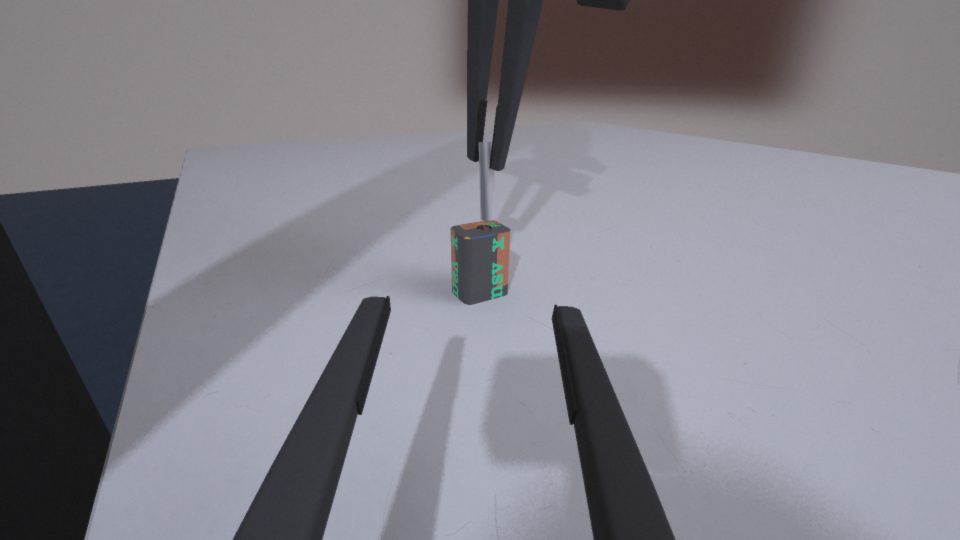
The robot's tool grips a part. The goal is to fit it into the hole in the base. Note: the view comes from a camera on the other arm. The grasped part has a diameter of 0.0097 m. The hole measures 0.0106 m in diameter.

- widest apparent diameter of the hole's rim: 16 px
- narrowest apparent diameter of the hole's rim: 5 px

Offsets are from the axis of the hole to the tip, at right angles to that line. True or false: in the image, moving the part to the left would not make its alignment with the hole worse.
True

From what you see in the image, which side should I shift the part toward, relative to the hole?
The left
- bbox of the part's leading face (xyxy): [480, 218, 495, 220]
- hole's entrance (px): (484, 227)
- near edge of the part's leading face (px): (487, 220)
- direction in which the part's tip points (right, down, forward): [0.03, 0.97, 0.24]
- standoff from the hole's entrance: 6.3 mm

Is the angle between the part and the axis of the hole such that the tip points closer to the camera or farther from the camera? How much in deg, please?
closer, 12°

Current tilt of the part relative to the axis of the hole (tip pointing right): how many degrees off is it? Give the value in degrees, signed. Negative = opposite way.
2
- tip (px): (487, 219)
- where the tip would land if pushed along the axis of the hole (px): (487, 228)
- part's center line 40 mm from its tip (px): (486, 156)
